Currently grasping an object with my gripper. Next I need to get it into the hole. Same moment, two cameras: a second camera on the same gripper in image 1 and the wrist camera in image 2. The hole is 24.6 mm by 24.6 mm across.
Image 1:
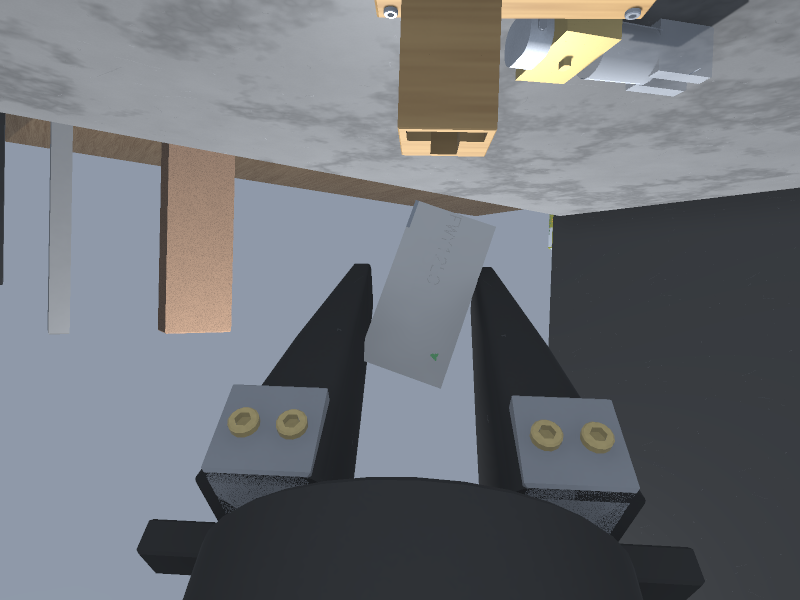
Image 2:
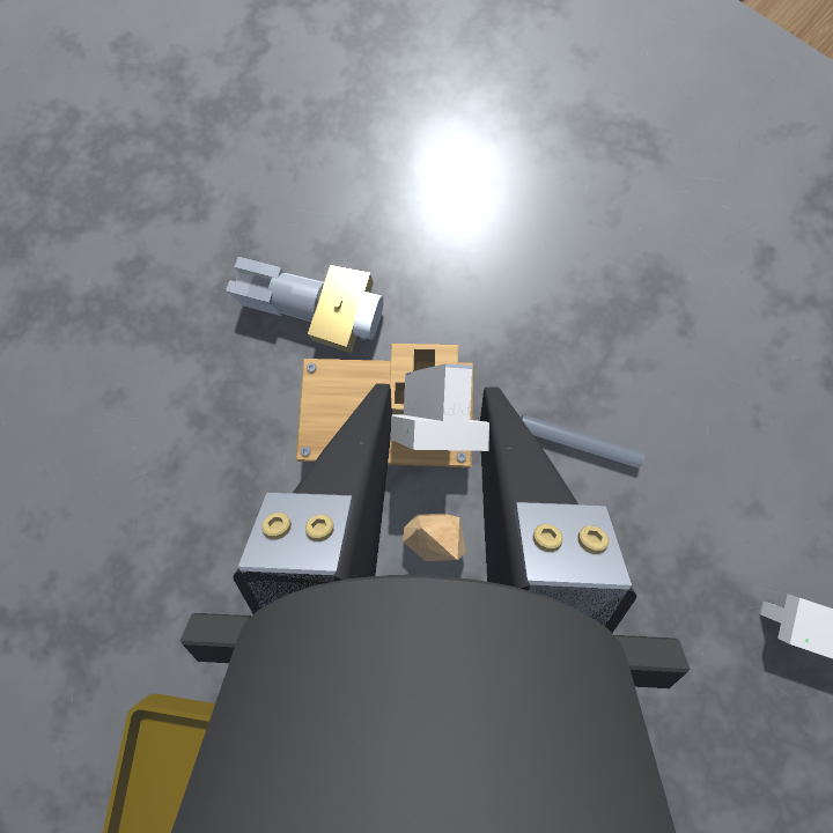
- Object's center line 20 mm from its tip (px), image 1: (429, 289)
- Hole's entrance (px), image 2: (423, 376)
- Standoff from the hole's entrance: 0.0288 m

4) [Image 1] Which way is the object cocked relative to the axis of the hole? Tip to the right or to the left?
Right

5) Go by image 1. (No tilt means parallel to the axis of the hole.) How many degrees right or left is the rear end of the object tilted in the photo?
17.1° left.
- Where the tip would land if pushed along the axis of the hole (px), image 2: (416, 416)
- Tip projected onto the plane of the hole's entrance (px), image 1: (455, 126)

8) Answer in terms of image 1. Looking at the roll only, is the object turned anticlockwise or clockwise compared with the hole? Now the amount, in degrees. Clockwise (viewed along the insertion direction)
0.6° anticlockwise

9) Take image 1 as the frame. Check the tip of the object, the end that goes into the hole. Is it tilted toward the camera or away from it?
Away from it

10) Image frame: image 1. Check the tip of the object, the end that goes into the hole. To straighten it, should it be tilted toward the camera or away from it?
Toward the camera
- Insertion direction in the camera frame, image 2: [0.04, 0.14, 0.99]

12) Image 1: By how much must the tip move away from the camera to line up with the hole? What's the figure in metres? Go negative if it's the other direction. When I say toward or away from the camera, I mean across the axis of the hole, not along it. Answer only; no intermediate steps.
0.0172
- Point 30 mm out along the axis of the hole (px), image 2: (421, 358)
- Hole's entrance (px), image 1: (444, 143)
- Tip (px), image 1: (452, 225)
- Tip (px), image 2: (413, 405)
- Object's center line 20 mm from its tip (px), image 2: (429, 406)
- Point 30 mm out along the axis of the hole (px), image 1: (441, 236)

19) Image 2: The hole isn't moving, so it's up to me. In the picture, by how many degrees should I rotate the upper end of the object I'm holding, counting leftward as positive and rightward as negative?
17.2°

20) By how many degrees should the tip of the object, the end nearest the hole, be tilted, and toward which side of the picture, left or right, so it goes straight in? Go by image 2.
17.2° to the right

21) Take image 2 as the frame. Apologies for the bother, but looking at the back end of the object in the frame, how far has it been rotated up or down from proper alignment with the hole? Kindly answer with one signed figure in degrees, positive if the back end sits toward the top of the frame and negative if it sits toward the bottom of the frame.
-9.9°
